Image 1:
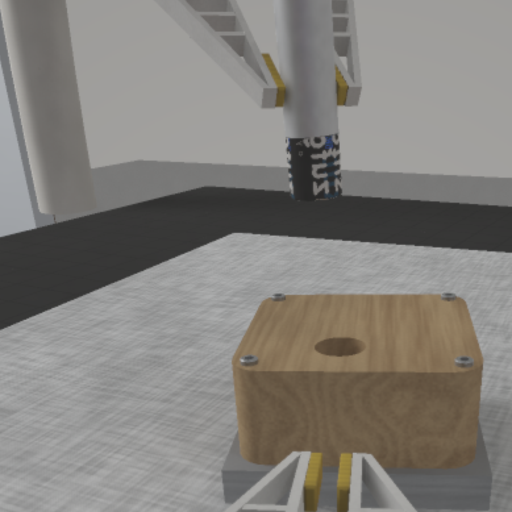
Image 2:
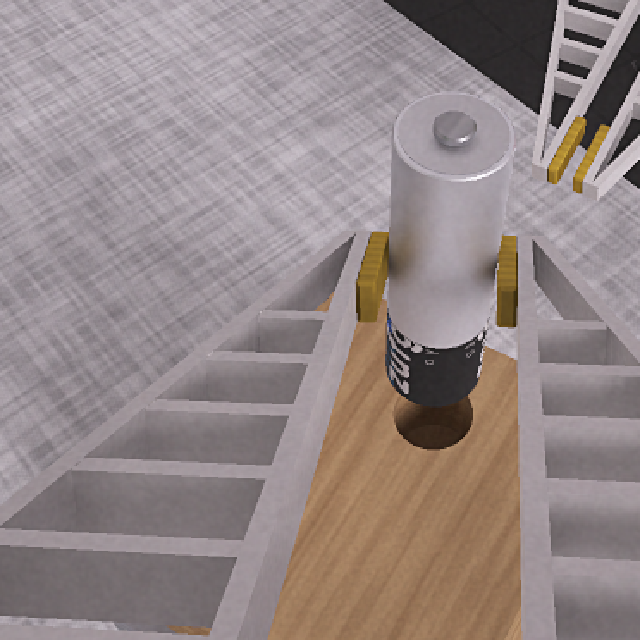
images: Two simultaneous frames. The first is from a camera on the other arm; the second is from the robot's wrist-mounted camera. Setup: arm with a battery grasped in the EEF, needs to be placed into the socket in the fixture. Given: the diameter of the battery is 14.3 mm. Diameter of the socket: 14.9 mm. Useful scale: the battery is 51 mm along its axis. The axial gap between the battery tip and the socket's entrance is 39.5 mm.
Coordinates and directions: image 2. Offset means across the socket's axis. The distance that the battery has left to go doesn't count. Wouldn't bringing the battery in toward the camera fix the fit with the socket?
No

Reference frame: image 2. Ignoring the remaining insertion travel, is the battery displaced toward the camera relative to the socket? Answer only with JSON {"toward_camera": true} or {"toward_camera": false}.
{"toward_camera": true}

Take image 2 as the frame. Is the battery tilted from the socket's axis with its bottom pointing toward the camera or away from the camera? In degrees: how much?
0.0°

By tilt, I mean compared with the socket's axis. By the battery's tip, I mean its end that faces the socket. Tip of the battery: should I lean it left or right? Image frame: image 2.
Right.
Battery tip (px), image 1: (316, 196)
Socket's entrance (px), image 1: (340, 346)
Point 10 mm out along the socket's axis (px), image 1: (339, 313)
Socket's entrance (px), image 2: (433, 413)
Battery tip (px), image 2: (433, 366)
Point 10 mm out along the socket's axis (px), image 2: (433, 385)
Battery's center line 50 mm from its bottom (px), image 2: (454, 132)
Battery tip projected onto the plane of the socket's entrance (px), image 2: (432, 485)
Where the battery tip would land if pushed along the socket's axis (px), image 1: (320, 331)

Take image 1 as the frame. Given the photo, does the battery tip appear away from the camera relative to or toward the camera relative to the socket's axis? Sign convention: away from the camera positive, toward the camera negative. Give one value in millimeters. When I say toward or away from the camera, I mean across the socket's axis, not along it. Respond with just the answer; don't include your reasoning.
13.1

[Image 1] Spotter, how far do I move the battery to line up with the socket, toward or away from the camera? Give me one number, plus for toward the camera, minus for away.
+13.1 mm
